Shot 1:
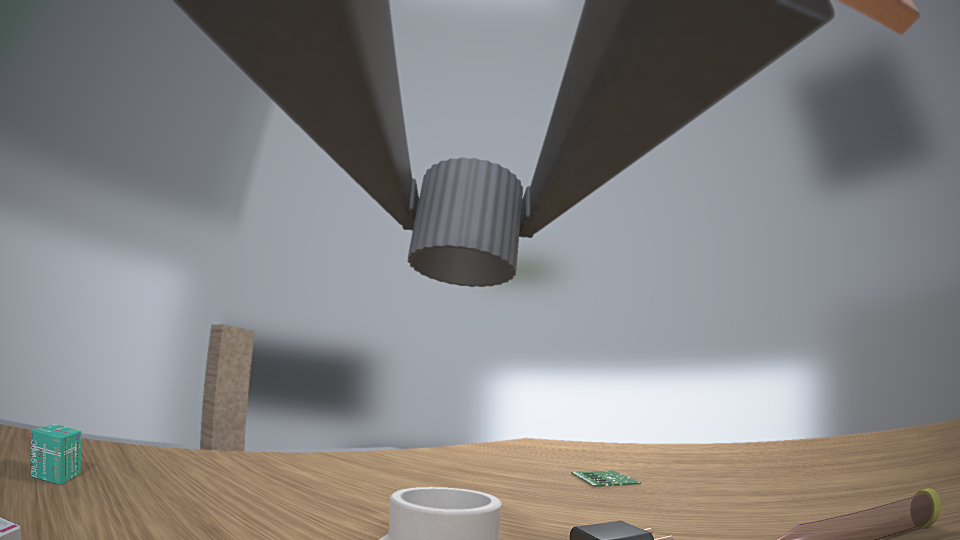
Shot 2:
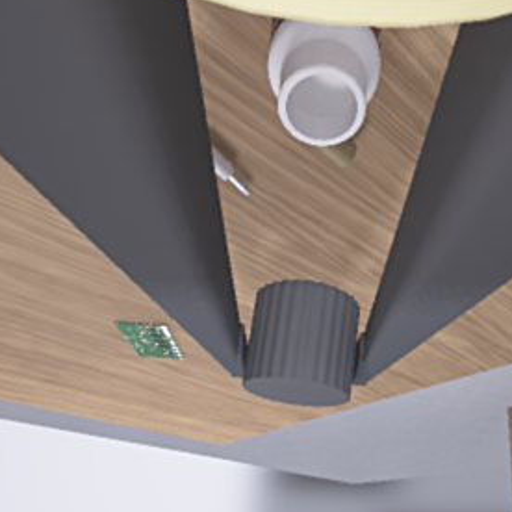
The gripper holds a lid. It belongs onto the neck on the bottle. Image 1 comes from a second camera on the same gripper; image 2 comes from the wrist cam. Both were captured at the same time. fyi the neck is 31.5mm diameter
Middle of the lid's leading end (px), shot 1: (461, 268)
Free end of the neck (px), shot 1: (445, 498)
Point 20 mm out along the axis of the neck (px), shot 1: (449, 430)
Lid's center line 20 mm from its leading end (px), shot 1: (468, 214)
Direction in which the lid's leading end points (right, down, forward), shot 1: [-0.11, 0.93, -0.36]
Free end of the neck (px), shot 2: (321, 109)
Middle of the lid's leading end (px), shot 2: (308, 305)
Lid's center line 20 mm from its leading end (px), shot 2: (300, 360)
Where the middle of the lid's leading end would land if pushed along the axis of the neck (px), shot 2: (317, 139)
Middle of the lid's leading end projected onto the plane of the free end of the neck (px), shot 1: (448, 489)

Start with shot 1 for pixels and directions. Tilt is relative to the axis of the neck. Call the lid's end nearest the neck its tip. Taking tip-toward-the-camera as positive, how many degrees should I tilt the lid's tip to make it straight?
-5 degrees

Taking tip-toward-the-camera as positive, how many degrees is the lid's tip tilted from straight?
5 degrees

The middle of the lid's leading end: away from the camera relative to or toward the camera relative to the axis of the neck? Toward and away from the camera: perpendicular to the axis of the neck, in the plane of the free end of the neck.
Away

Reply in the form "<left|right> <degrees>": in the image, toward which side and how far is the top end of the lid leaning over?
right 4

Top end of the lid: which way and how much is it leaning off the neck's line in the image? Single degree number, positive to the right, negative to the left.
4°
